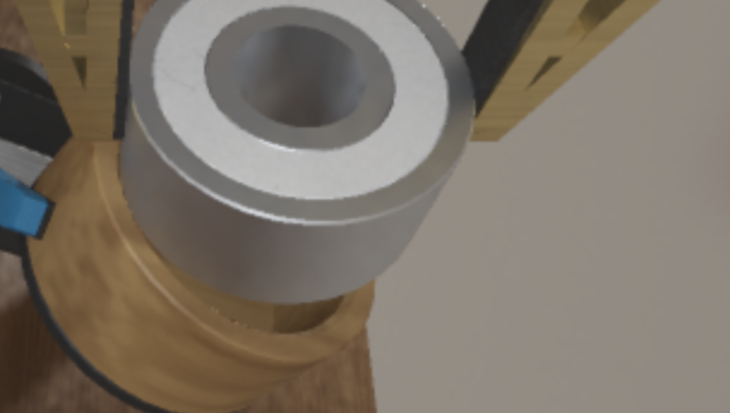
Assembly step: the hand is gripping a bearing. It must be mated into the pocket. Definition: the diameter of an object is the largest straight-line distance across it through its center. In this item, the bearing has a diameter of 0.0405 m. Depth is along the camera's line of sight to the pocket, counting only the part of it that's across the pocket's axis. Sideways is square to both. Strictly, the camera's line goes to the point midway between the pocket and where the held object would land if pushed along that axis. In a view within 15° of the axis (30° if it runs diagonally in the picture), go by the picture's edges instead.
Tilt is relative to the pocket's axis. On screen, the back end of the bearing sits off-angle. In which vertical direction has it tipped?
Up
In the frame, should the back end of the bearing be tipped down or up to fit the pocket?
down
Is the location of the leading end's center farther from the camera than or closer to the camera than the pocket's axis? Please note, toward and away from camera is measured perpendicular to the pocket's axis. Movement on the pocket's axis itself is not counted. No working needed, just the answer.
Closer
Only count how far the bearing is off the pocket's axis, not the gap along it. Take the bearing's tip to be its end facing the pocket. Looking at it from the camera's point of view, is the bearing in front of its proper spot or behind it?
front
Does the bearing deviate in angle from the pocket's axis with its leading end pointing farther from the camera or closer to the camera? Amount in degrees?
24° farther
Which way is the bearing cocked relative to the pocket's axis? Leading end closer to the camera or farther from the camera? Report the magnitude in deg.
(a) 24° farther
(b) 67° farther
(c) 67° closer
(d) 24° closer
a
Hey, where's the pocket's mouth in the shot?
(243, 200)
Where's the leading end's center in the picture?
(270, 167)
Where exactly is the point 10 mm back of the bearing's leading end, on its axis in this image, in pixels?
(284, 122)
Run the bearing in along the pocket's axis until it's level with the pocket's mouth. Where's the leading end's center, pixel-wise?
(223, 208)
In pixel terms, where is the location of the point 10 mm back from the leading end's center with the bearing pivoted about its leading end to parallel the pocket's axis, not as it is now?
(320, 124)
